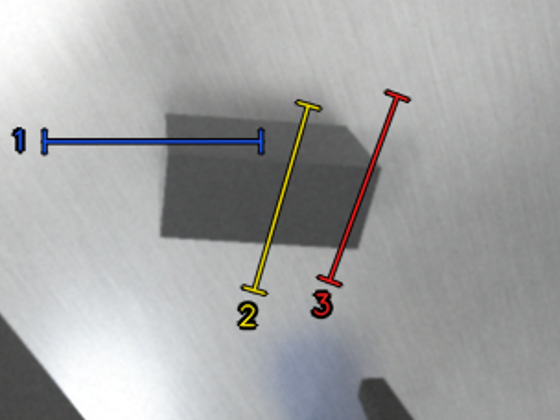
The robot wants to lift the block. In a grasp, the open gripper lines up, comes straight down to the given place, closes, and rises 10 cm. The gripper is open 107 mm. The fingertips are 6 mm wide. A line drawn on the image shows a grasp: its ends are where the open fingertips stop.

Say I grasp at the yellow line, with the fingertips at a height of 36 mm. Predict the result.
It's held firmly, and lifts cleanly.
